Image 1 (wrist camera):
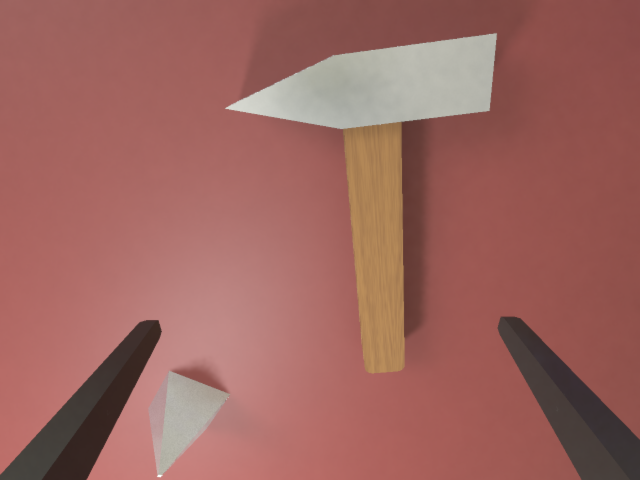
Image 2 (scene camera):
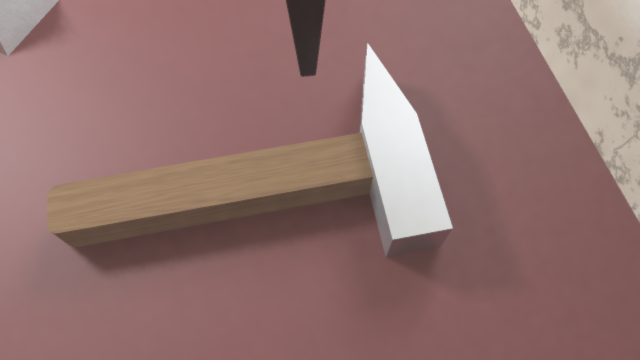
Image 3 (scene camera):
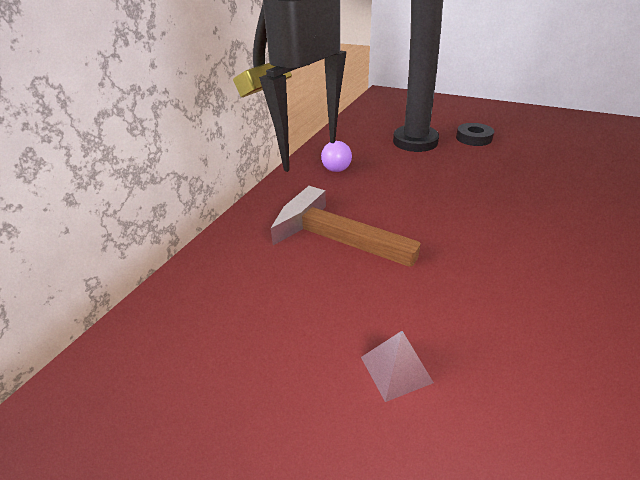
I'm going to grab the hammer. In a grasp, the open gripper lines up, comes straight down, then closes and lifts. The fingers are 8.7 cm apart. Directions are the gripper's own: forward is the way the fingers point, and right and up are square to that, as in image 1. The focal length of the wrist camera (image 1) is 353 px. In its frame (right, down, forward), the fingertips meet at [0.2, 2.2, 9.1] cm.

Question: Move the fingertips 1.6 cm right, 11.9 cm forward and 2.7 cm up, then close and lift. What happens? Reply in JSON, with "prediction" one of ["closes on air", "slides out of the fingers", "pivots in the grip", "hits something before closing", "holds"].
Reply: {"prediction": "holds"}
